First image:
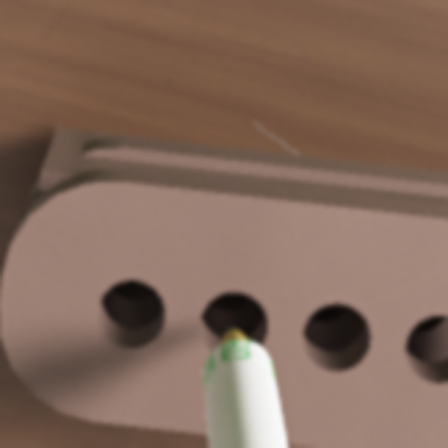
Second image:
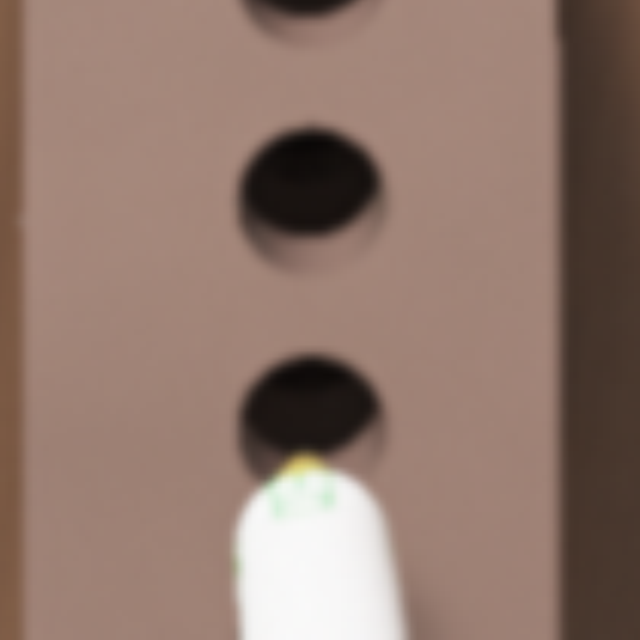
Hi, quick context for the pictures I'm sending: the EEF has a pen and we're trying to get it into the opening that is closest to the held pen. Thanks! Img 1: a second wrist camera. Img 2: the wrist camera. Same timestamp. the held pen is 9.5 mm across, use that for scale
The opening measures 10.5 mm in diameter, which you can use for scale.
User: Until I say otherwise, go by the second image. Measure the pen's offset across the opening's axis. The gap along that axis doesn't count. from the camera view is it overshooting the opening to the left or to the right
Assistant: to the left
